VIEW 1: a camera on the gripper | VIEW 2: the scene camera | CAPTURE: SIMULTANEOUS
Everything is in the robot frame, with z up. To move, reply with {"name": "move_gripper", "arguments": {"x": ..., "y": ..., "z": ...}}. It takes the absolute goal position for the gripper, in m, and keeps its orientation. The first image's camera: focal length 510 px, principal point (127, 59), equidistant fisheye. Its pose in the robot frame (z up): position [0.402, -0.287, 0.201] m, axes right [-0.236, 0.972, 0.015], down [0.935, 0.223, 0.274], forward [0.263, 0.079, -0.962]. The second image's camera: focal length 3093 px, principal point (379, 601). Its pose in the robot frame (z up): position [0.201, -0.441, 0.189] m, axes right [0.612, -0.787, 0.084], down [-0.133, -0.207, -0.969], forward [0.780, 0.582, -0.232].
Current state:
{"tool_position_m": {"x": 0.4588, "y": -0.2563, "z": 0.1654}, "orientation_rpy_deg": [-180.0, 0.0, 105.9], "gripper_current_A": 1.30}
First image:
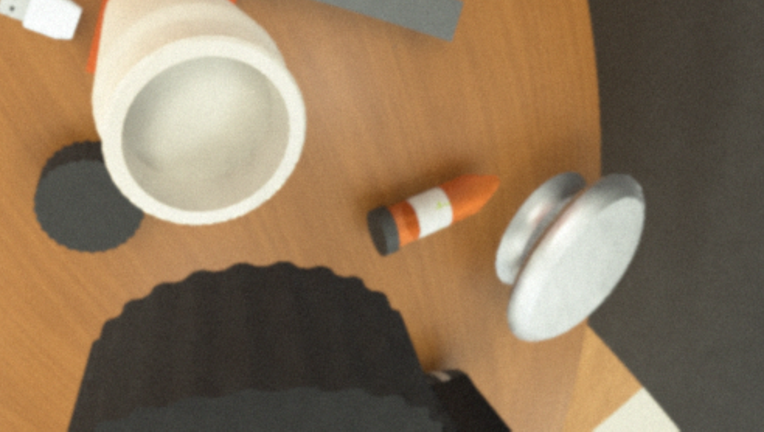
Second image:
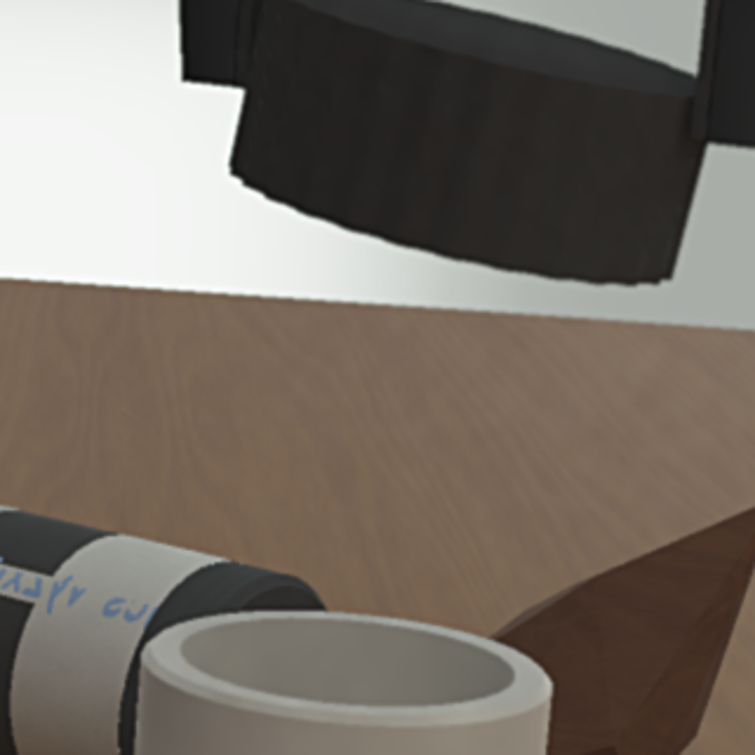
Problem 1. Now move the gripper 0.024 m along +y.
{"name": "move_gripper", "arguments": {"x": 0.4588, "y": -0.2323, "z": 0.1654}}
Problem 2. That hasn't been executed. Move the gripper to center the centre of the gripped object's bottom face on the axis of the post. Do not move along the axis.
{"name": "move_gripper", "arguments": {"x": 0.4398, "y": -0.2623, "z": 0.1654}}
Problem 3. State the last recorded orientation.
[-180.0, 0.0, 105.9]
